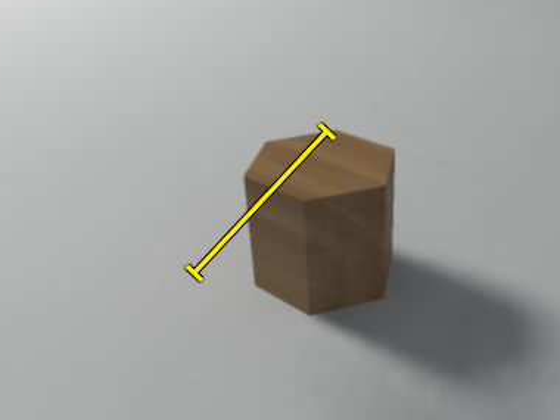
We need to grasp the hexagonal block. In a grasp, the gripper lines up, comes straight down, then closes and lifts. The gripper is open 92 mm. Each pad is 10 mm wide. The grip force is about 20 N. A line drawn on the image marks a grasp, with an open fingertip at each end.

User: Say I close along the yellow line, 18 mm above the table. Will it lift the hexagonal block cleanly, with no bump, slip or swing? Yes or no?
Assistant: No
